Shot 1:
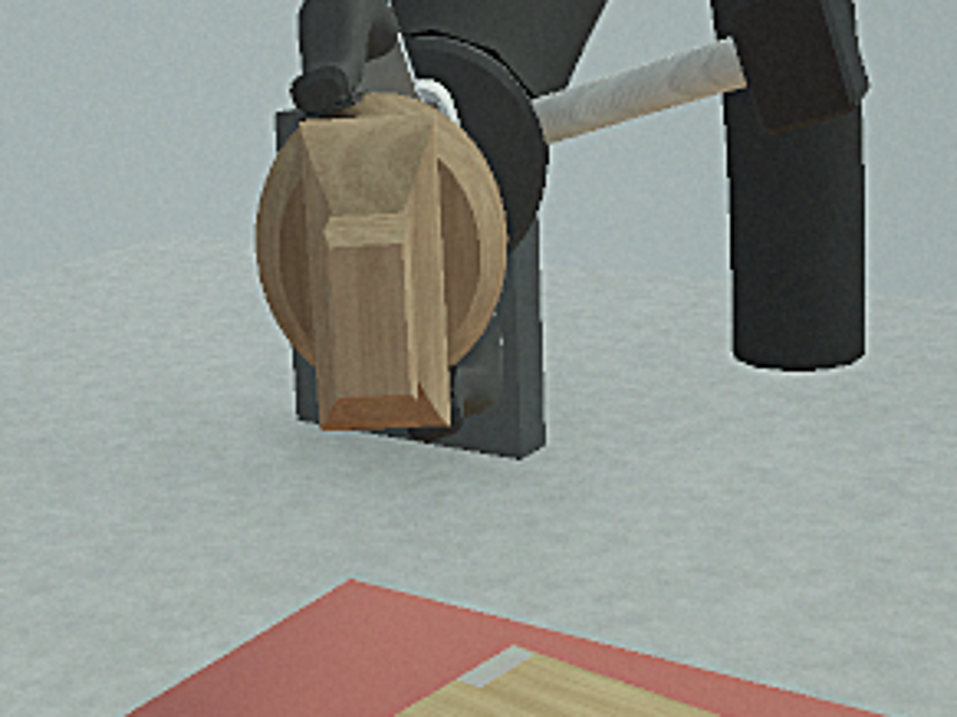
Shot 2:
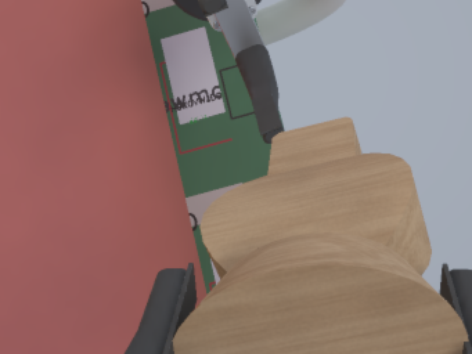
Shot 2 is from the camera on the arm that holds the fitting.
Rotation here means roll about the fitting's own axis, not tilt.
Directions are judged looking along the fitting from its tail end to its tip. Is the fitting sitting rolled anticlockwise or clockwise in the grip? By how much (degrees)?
Anticlockwise, 16 deg

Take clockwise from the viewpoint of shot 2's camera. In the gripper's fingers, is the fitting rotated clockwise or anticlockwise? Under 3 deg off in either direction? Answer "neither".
Anticlockwise

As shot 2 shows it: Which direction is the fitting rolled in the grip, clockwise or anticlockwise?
Anticlockwise
